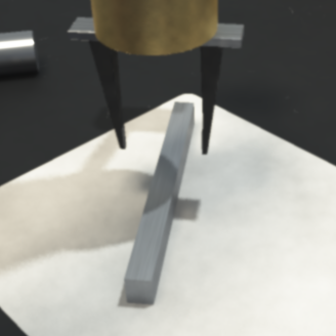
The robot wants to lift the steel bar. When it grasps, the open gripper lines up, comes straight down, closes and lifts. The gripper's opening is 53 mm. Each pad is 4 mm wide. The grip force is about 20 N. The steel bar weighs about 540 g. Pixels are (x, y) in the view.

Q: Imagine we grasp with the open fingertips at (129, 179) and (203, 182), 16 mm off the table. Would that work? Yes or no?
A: Yes
